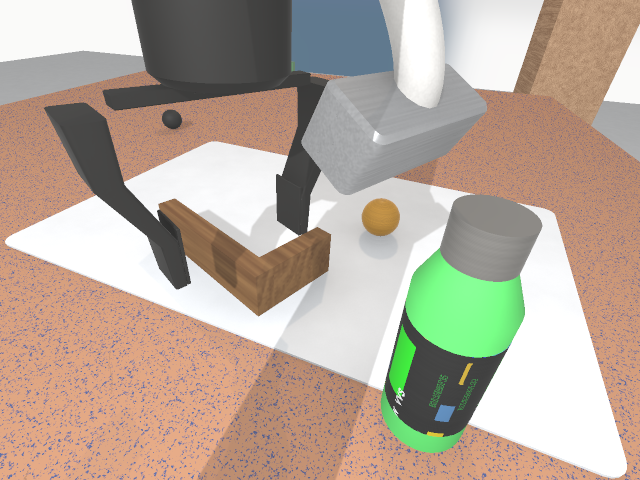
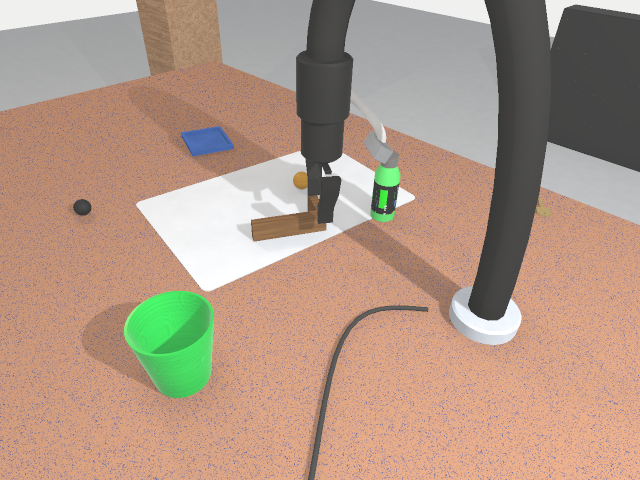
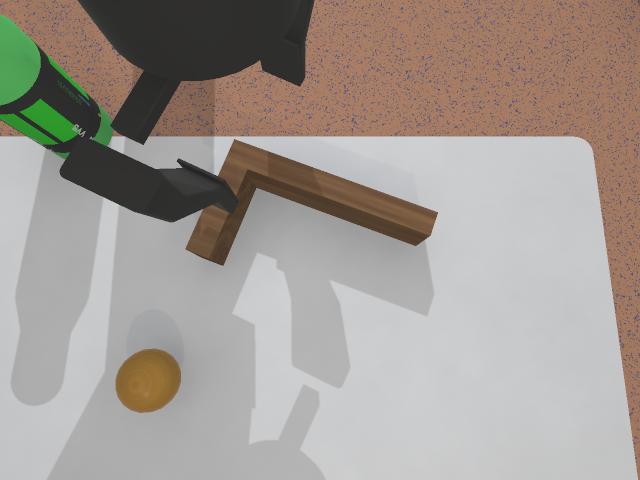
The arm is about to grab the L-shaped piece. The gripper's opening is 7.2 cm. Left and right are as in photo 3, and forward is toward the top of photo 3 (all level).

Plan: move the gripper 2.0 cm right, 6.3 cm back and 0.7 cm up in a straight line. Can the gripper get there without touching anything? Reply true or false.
true
